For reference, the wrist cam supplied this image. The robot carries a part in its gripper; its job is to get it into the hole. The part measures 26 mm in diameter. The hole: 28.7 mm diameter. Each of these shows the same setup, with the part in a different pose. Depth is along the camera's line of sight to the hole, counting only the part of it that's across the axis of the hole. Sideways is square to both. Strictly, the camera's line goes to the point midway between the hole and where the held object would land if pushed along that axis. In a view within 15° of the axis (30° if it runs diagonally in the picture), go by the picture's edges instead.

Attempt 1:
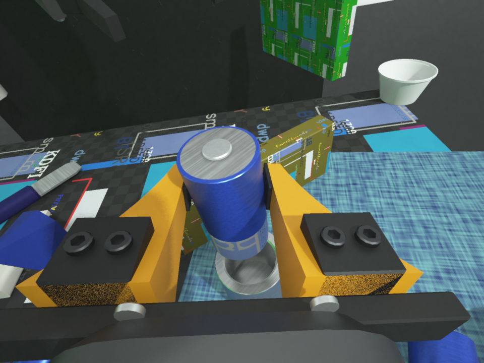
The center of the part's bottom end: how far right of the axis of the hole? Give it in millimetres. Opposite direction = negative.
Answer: -2
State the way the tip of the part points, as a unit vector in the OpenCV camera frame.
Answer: [0.13, 0.65, 0.74]

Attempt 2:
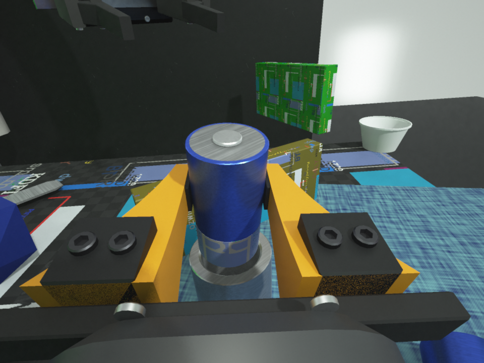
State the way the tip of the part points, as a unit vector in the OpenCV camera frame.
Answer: [-0.03, 0.78, 0.63]

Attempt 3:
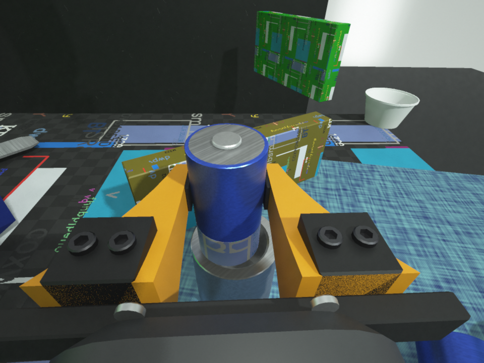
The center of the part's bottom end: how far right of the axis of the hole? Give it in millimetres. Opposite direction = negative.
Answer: -3
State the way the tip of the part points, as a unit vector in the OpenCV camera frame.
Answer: [-0.02, 0.76, 0.65]

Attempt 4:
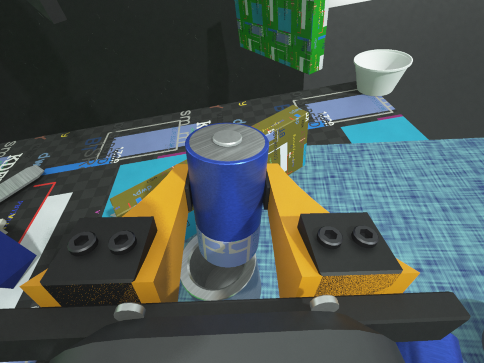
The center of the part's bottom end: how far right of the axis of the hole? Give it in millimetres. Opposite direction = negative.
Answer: +8
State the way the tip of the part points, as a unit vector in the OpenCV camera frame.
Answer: [-0.03, 0.78, 0.63]

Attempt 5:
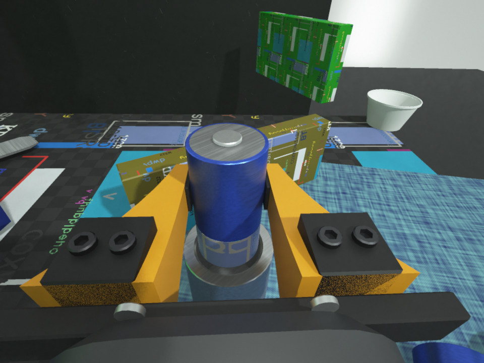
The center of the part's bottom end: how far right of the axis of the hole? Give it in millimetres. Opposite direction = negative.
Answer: 0
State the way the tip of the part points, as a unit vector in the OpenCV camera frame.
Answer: [-0.03, 0.78, 0.63]

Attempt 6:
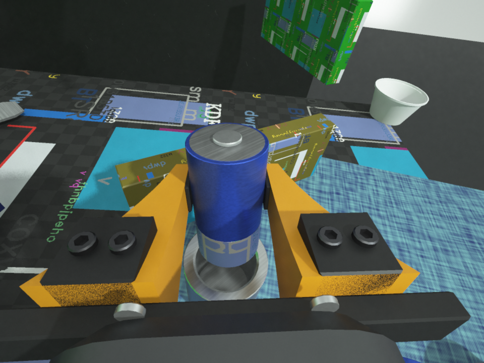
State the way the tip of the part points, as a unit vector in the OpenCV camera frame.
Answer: [-0.03, 0.78, 0.63]

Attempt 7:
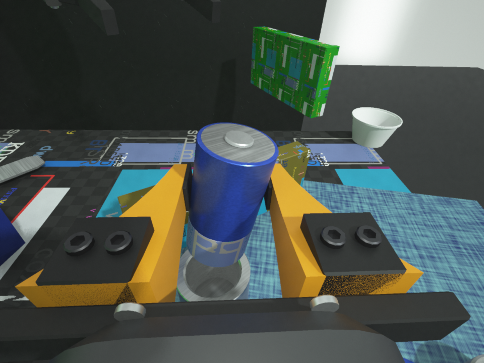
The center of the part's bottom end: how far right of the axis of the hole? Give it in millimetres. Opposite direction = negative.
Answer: +3
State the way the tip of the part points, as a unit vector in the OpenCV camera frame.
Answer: [-0.20, 0.77, 0.61]
